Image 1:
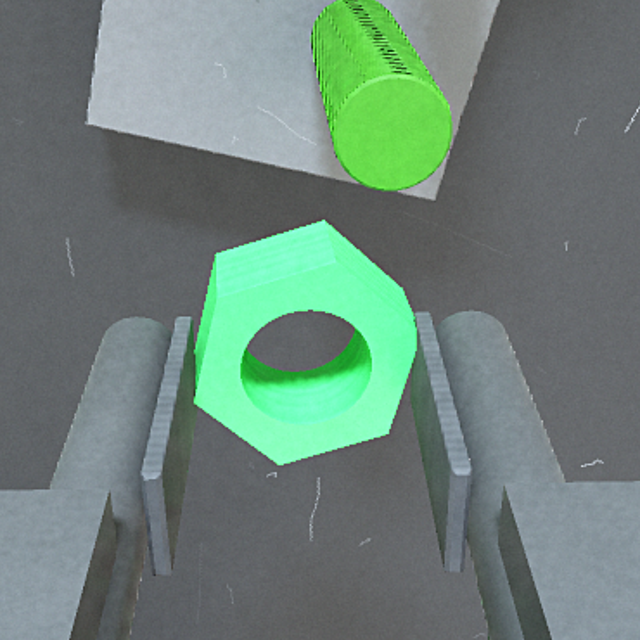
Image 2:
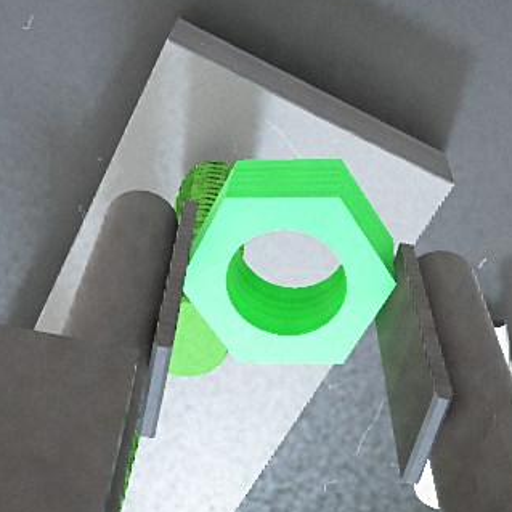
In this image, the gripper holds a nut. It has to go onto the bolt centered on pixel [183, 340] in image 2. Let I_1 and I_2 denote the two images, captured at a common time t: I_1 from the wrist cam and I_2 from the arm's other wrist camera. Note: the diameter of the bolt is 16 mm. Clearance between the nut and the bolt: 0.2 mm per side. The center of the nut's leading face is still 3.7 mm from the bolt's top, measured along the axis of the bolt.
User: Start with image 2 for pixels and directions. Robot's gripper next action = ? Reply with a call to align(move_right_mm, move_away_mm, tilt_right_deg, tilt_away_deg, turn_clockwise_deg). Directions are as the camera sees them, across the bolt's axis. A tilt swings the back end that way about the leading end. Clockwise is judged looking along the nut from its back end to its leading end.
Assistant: align(-14.5, 23.1, 3, 0, 0)
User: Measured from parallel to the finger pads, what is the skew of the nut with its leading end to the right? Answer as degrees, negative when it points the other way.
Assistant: 5
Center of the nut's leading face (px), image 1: [297, 319]
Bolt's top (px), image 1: [393, 135]
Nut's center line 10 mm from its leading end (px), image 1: [303, 355]
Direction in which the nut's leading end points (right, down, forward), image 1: [-0.07, -0.49, 0.87]
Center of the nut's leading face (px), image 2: [292, 239]
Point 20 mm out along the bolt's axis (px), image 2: [165, 417]
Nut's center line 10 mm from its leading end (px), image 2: [287, 271]
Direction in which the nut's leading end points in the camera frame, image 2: [0.09, -0.47, 0.88]
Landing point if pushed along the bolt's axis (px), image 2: [293, 228]
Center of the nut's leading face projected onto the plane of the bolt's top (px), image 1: [296, 307]
